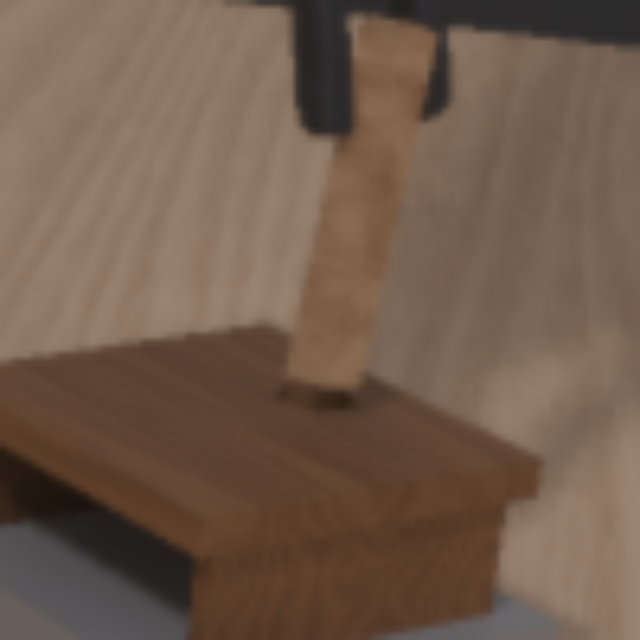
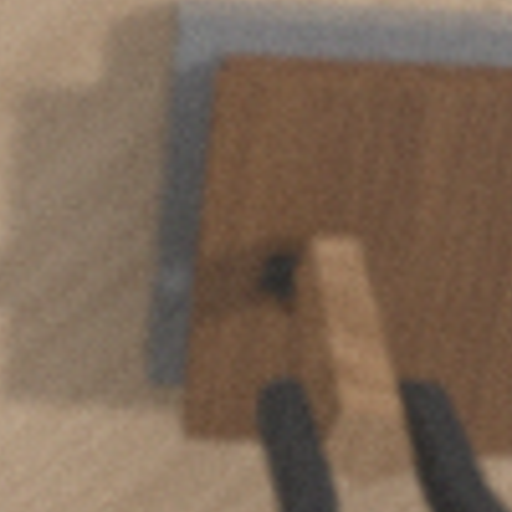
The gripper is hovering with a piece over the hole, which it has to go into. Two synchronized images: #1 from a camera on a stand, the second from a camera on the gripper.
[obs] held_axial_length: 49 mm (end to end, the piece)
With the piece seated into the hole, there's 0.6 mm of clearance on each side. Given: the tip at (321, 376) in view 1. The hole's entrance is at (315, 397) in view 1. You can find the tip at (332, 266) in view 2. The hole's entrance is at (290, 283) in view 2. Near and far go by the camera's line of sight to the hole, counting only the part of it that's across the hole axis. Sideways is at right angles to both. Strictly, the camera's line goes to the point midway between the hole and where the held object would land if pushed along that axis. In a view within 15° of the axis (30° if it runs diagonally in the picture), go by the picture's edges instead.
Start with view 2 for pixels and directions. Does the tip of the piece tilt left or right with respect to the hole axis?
right
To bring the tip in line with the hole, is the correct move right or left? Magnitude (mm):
6.7 mm left
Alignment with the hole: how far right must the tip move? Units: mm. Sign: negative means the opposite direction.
-6.7
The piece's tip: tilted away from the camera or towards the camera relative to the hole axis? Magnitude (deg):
3° away
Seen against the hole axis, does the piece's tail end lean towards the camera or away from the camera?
towards
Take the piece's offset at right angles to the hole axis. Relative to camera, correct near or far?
Far
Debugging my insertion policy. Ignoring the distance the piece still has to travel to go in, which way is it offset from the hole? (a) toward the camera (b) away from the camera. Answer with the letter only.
a
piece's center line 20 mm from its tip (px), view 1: (352, 237)
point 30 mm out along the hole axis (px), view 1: (342, 192)
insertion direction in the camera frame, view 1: [-0.07, 0.91, 0.41]
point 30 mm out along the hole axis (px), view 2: (328, 382)
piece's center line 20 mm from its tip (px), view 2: (344, 328)
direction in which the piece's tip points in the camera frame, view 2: [0.17, -0.33, 0.93]
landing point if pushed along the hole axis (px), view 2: (324, 250)
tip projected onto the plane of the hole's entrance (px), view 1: (316, 414)
